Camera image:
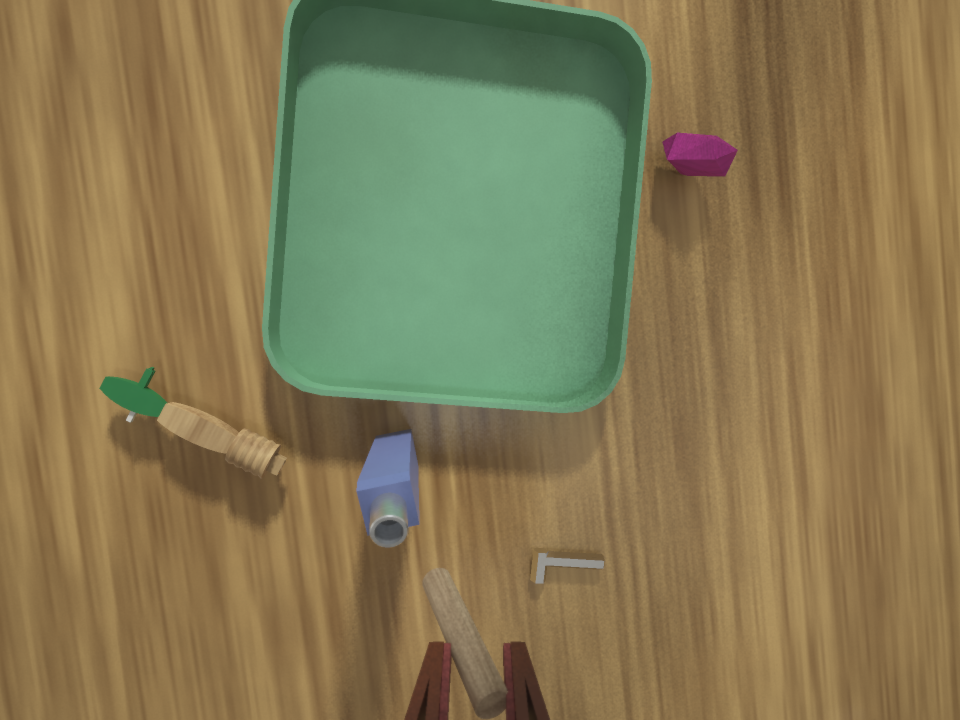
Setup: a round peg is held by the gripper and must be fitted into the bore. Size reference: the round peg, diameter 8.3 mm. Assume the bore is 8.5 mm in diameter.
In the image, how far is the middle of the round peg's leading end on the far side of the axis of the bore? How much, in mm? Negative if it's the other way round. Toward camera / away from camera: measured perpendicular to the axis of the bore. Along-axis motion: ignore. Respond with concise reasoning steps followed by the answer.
Leading end at [436, 579], bore at [389, 532]
Gap along the axis ≈ 10.8 mm
Pushed straight in, it lands at [432, 554]
Its miss has a component of 27.5 px away from the camera
Scale that way ≈ 2.79 px/mm
Offset = 27.5 / 2.79 = 9.9 mm
So: 9.9
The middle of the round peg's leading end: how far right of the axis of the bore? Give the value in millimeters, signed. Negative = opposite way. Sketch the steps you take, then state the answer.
Leading end at [436, 579], bore at [389, 532]
Gap along the axis ≈ 10.8 mm
Pushed straight in, it lands at [432, 554]
Its miss has a component of 42.1 px right
Scale that way ≈ 3.38 px/mm
Offset = 42.1 / 3.38 = 12.5 mm
So: 12.5
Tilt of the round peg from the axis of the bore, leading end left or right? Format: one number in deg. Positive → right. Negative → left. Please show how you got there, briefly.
Leading end at [436, 579]
30 mm back along its center line: [473, 660]
If it were straight, that would be at [447, 667]
The difference has a component of 26.4 px right
At about 4.25 px/mm, that's 26.4 / 4.25 = 6.2 mm
Its back end leans asin(6.2 / 30) = 12° that way, so its leading end points left
So: -12
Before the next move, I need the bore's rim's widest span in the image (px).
29 px
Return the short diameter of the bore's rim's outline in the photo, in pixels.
24 px
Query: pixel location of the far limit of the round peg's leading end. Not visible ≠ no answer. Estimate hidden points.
[436, 591]
